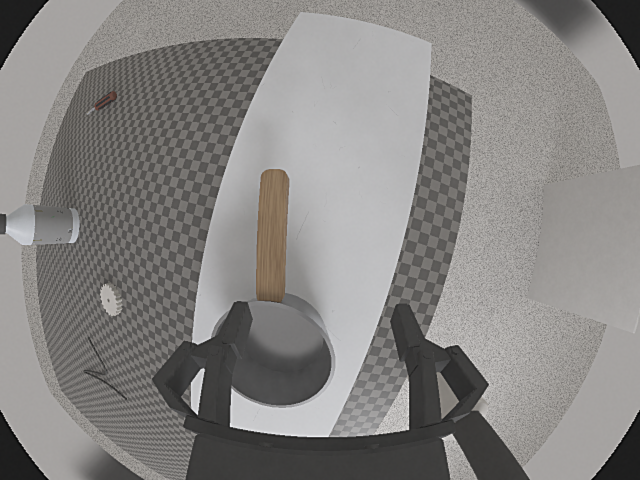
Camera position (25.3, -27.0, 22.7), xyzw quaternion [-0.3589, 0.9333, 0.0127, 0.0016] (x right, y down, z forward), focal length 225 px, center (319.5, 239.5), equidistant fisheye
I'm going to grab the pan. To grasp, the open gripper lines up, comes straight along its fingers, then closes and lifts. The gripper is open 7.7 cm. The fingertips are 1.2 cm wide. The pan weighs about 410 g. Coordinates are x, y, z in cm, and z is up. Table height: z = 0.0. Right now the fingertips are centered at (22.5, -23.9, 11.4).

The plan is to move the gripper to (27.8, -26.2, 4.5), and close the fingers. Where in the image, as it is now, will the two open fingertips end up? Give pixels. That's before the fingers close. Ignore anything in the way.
(248, 222) and (340, 222)

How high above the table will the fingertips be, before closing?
4.5 cm

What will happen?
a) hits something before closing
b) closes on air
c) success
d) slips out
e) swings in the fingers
e

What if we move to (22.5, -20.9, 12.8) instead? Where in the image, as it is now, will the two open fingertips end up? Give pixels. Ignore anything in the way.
(212, 352) and (358, 363)

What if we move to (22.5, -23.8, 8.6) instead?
(263, 297) and (379, 299)

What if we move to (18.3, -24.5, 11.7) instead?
(316, 353) and (444, 344)

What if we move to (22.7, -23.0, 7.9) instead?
(256, 301) and (367, 304)
